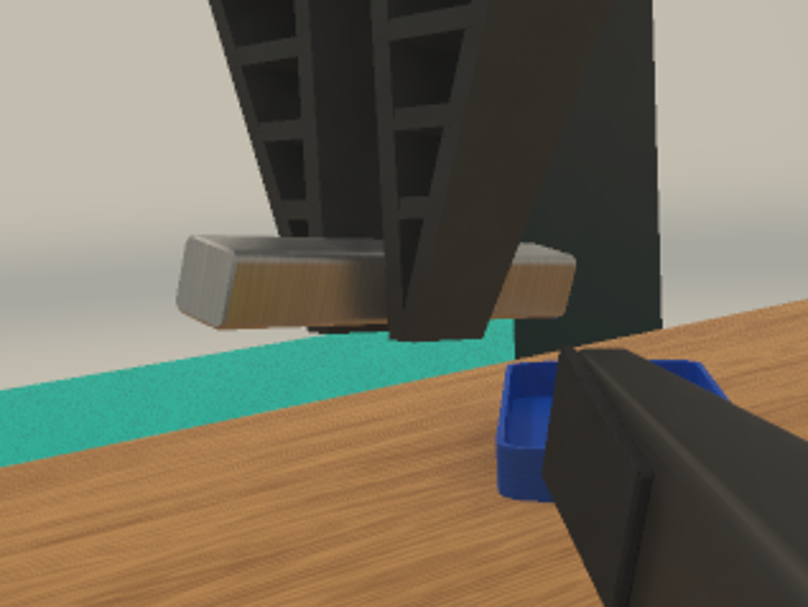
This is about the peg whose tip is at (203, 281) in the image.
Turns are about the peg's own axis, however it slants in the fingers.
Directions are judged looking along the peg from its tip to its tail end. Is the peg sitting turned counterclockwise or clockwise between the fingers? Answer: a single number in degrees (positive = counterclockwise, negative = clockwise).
-14.0

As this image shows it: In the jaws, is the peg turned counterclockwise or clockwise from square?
clockwise
